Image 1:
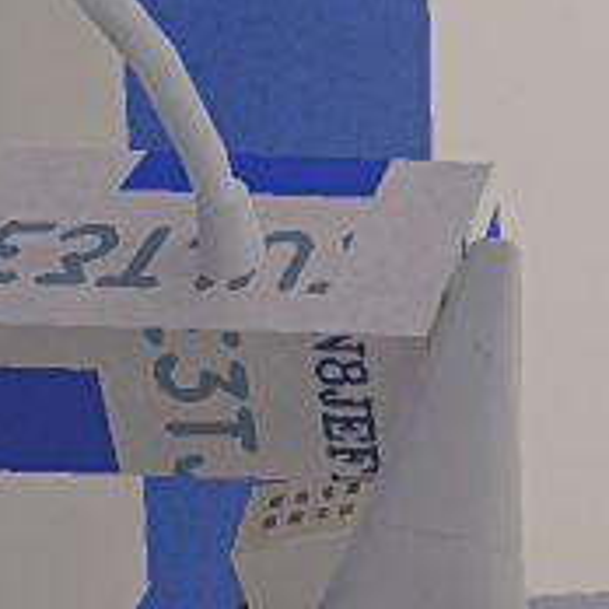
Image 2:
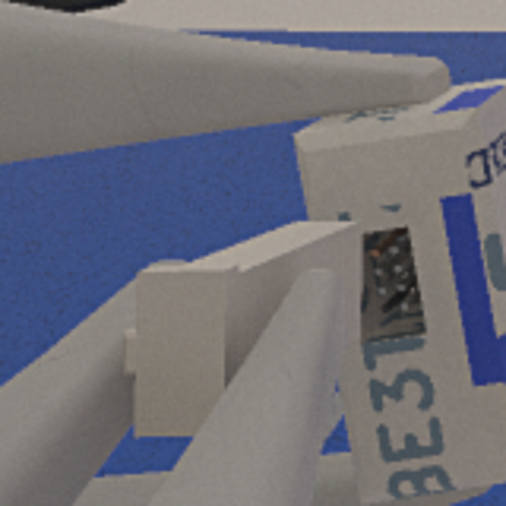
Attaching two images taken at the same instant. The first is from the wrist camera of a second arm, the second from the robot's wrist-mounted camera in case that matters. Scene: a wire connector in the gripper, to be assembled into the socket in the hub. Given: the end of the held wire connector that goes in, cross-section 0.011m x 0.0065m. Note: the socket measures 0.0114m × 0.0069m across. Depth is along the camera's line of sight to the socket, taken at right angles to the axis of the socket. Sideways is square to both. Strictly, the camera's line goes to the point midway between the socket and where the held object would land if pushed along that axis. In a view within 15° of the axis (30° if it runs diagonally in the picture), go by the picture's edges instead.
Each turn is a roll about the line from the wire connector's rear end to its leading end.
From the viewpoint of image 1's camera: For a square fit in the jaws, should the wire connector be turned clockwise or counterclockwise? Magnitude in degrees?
Counterclockwise, 5 deg
